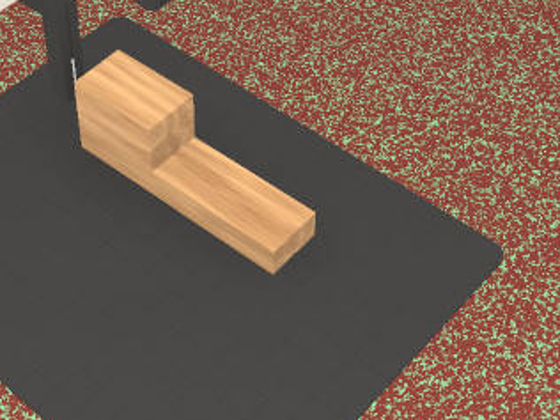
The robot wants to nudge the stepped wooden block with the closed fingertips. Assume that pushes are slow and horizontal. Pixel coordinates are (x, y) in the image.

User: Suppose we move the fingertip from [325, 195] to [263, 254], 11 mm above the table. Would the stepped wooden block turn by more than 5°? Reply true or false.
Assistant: true
